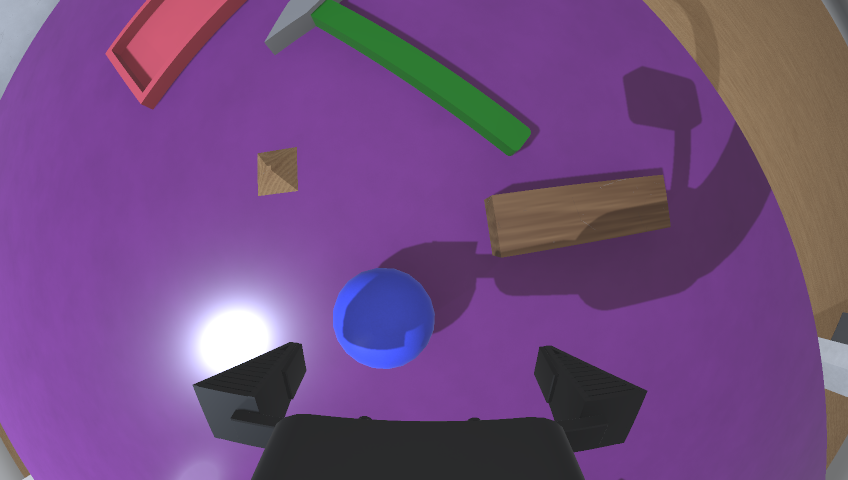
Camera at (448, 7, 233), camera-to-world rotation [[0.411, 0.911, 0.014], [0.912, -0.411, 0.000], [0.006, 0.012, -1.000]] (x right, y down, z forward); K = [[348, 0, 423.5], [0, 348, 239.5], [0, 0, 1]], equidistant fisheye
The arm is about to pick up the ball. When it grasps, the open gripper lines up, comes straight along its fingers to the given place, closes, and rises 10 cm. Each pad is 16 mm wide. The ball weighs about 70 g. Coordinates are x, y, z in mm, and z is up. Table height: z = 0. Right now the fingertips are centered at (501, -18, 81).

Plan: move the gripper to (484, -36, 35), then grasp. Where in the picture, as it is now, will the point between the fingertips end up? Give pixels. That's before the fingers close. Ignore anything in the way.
(380, 322)

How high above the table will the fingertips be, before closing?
35 mm

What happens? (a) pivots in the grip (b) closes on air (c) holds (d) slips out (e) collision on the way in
c
